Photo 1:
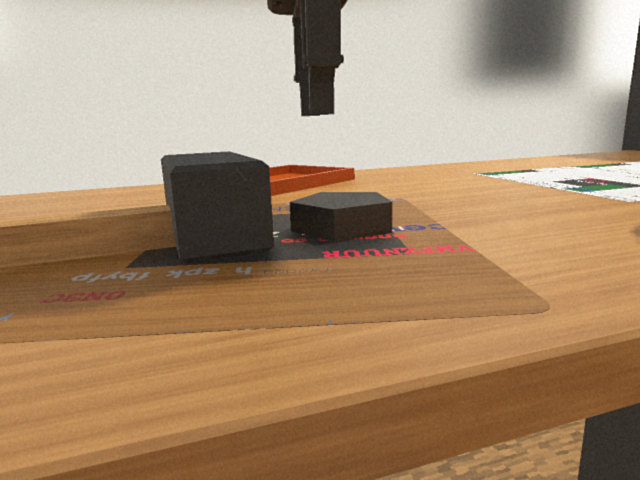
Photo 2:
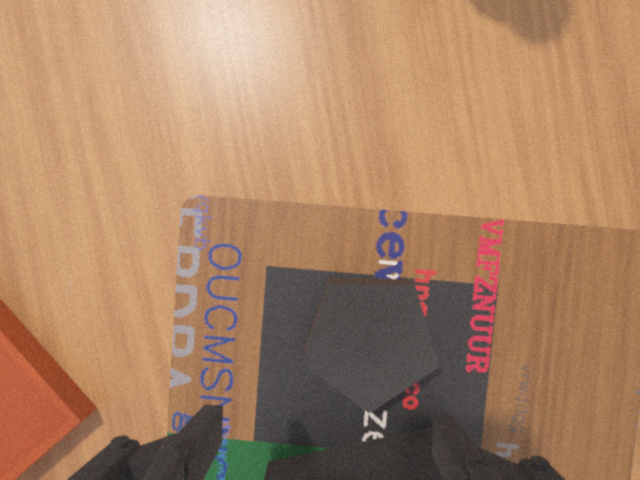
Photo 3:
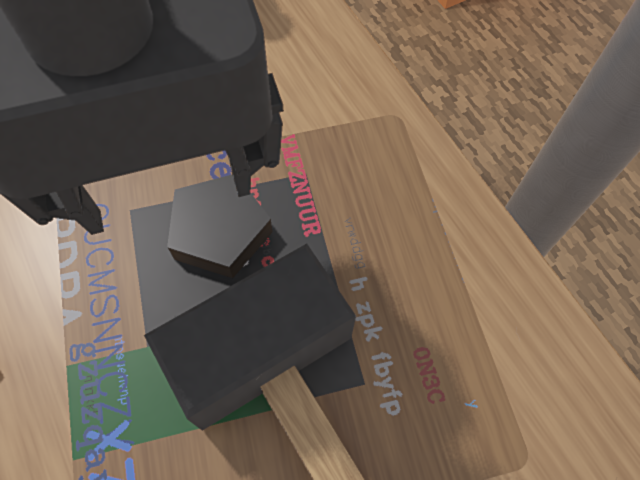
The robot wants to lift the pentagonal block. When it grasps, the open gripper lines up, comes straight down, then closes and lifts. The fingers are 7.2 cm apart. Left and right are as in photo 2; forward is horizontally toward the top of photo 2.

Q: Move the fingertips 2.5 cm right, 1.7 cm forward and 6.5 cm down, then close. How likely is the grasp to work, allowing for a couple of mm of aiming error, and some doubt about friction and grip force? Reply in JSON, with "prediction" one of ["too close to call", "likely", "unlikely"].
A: {"prediction": "too close to call"}
